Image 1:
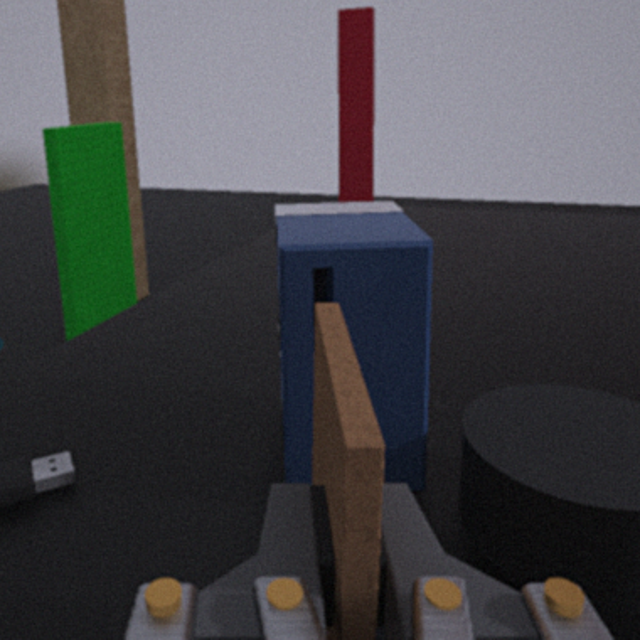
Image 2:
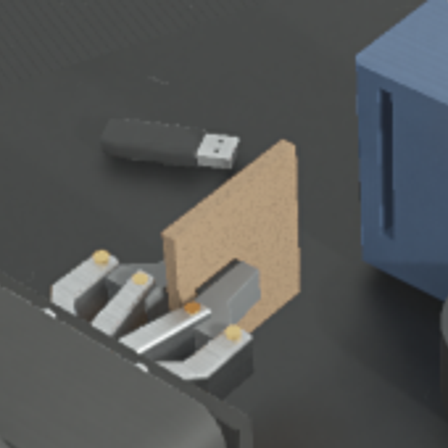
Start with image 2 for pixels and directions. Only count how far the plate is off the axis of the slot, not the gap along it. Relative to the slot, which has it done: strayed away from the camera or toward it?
toward
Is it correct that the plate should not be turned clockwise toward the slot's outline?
Yes
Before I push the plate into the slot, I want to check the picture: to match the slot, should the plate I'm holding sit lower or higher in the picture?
lower
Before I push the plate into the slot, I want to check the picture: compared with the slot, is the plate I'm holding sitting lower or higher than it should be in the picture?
higher
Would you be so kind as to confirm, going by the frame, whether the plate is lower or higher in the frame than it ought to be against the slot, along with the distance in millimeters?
Higher, 6 mm
